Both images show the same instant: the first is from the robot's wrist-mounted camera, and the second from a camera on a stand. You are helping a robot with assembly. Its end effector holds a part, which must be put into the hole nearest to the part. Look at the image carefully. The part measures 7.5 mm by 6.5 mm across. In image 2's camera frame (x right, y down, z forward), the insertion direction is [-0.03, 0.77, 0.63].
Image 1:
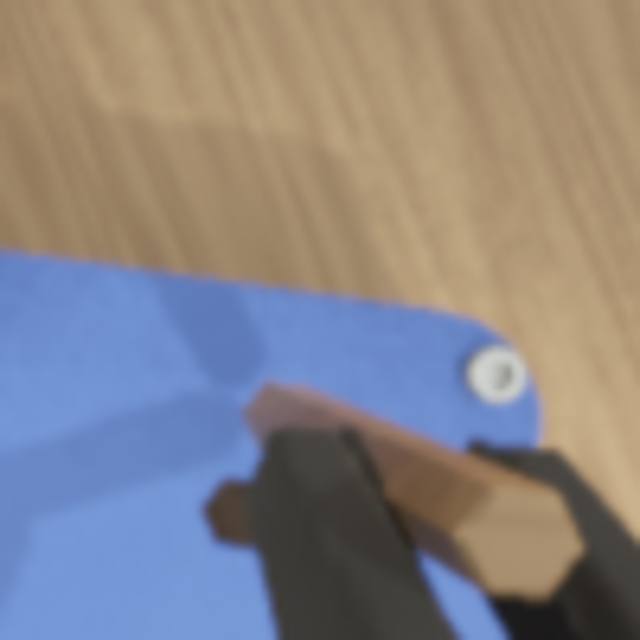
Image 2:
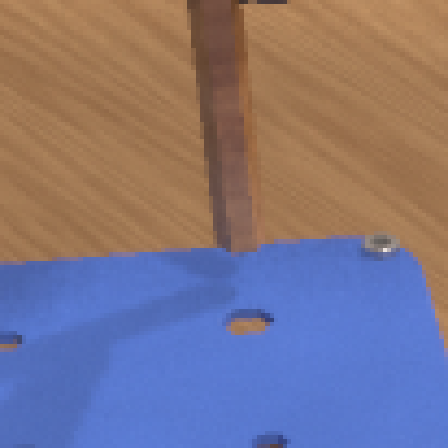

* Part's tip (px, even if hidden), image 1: [279, 416]
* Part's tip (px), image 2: [241, 243]
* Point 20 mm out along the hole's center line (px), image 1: [293, 546]
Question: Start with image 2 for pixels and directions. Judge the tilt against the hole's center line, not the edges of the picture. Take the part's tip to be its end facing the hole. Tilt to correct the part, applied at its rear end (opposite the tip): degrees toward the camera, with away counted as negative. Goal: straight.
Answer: -2°
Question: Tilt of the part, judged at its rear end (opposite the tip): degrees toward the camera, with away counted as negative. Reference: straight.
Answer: 2°
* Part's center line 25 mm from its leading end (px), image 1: [347, 451]
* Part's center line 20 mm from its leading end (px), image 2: [227, 122]
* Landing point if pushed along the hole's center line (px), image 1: [262, 410]
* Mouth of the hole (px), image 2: [246, 320]
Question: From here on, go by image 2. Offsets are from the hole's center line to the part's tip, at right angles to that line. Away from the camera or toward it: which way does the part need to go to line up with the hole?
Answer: toward
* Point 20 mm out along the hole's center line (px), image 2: [237, 198]
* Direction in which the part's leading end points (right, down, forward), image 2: [-0.01, 0.75, 0.66]
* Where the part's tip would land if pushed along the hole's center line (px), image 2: [244, 284]
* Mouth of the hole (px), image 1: [240, 514]
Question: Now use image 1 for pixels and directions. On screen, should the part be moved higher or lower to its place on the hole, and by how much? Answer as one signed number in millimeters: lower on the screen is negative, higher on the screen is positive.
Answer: -10.3 mm
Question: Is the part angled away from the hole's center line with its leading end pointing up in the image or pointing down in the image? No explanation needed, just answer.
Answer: Up
